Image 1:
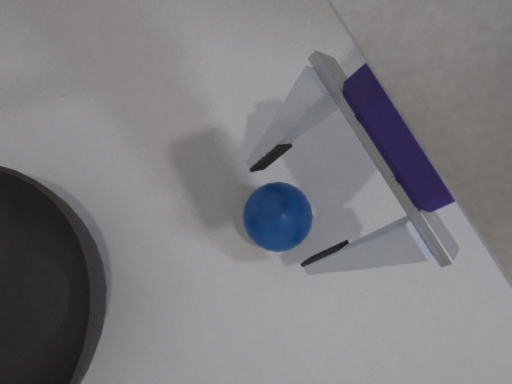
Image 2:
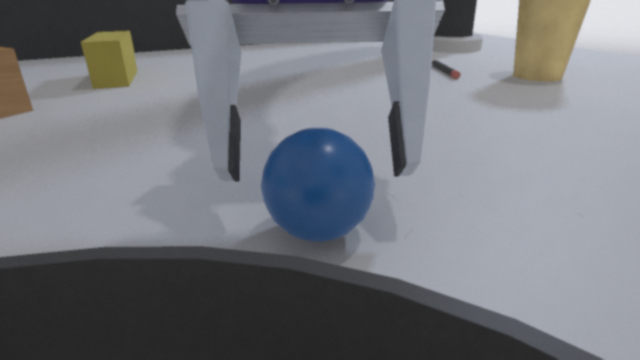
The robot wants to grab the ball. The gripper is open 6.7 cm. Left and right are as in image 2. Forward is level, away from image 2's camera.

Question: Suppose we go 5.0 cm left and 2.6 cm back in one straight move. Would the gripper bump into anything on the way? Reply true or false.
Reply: true
